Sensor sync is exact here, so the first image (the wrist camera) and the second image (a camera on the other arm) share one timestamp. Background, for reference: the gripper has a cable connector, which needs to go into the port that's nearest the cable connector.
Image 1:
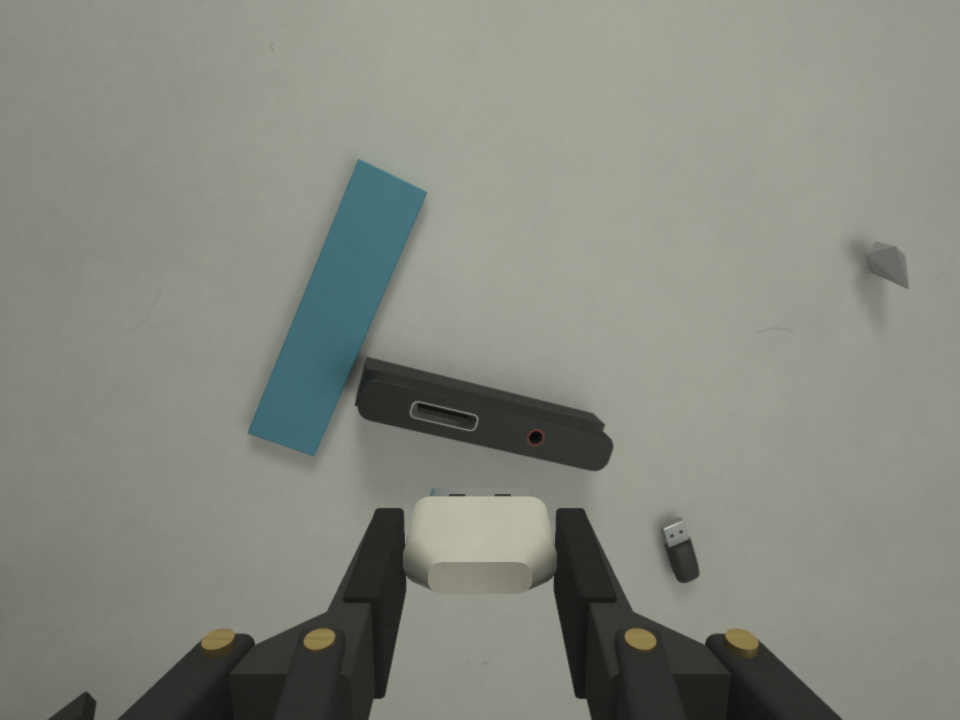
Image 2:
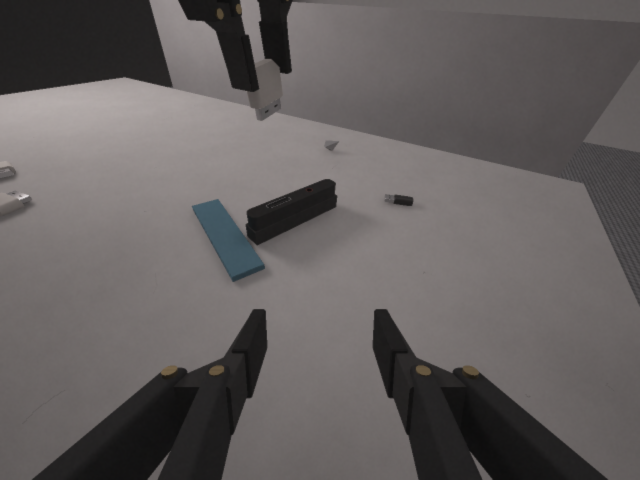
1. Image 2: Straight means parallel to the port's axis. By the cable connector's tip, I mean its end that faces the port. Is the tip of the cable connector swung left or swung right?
It's swung right.

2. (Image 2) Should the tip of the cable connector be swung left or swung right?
It should be swung left.

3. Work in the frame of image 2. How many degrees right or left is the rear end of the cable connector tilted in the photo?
6° left.

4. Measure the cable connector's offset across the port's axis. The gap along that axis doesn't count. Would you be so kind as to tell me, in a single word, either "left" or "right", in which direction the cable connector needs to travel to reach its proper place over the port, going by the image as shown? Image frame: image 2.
right

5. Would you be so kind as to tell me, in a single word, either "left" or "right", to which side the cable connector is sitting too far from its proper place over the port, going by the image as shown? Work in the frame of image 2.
left

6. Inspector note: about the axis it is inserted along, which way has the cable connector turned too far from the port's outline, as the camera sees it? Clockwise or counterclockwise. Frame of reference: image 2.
counterclockwise

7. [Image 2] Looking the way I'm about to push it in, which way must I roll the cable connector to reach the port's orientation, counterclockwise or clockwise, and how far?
Clockwise, 17°.

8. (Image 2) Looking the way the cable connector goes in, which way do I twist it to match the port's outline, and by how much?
Clockwise, 17°

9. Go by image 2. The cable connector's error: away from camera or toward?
Away from the camera.

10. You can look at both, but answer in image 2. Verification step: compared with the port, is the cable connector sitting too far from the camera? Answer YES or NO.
YES

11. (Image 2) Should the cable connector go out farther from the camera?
No

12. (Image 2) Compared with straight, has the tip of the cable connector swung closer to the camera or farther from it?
farther

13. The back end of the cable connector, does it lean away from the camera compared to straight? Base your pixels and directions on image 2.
No
